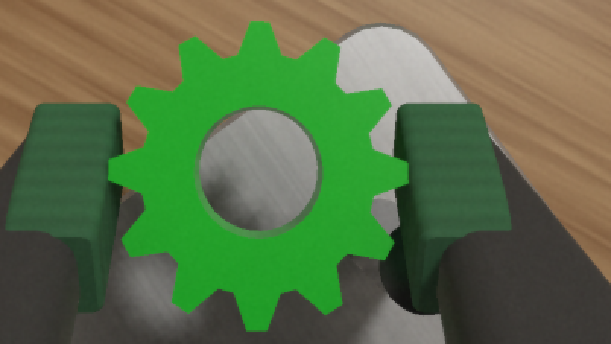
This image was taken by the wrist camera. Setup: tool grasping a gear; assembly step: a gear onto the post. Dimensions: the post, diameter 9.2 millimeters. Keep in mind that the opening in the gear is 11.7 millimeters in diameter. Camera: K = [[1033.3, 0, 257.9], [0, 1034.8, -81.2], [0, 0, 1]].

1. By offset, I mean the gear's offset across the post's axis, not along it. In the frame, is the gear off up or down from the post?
up

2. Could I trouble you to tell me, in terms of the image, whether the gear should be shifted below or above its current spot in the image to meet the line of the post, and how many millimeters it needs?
Below, 9.3 mm

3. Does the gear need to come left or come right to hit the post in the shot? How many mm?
Right, 16.5 mm

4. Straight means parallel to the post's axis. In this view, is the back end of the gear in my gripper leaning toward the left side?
Yes

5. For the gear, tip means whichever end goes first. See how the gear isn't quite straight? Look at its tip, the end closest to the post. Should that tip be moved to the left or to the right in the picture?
Left
